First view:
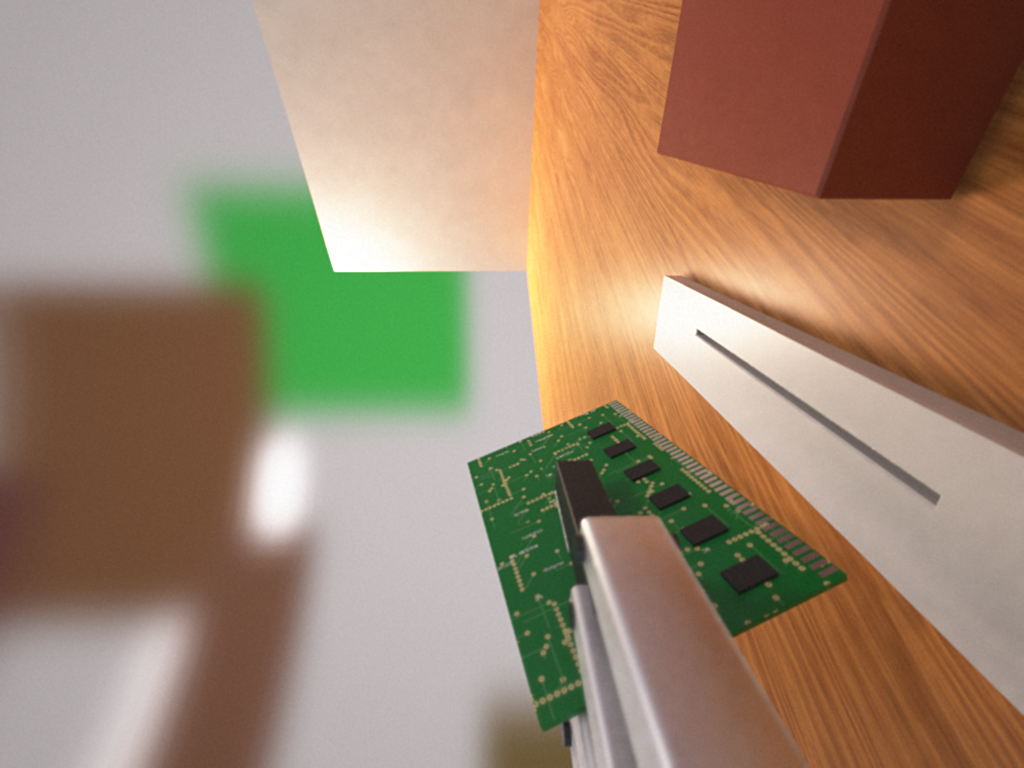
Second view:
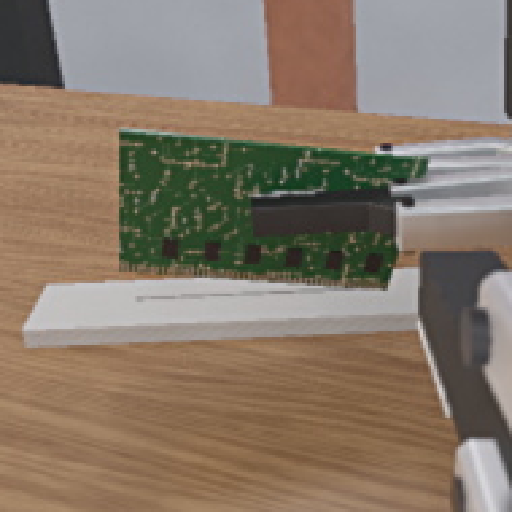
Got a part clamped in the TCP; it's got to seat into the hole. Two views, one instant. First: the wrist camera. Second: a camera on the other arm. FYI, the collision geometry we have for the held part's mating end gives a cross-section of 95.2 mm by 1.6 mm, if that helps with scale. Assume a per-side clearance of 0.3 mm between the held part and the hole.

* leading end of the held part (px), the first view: (691, 458)
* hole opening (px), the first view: (771, 385)
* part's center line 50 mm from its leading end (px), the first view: (531, 529)
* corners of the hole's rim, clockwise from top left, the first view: (698, 330), (928, 488), (923, 499), (697, 336)
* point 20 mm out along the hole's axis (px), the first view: (698, 385)
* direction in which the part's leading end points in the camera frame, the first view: [0.92, -0.37, 0.10]
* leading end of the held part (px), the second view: (255, 280)
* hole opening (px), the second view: (260, 292)
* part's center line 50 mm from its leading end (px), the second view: (273, 174)
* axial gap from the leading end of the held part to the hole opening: 18 mm
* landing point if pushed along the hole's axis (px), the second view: (259, 323)
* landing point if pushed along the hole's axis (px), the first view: (754, 457)
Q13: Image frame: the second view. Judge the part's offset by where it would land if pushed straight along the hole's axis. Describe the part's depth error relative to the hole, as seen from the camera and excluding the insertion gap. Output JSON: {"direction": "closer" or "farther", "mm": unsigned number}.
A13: {"direction": "closer", "mm": 22}
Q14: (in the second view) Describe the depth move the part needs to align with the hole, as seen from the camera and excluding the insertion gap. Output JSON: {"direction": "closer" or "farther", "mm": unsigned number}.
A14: {"direction": "farther", "mm": 22}
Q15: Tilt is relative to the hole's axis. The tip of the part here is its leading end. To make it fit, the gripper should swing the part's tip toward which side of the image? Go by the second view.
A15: Right
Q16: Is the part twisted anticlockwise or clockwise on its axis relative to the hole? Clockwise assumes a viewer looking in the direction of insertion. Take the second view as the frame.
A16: anticlockwise
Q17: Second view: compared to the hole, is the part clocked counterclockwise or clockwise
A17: counterclockwise
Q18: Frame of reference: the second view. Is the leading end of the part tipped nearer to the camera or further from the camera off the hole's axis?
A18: further
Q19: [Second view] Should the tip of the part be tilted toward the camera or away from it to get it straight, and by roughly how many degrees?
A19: Toward the camera, 19°
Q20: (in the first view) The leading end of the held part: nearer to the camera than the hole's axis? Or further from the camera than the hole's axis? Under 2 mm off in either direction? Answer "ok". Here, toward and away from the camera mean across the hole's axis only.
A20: further
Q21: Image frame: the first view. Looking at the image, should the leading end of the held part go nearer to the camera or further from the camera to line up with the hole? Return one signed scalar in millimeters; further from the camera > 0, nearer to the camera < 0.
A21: -10
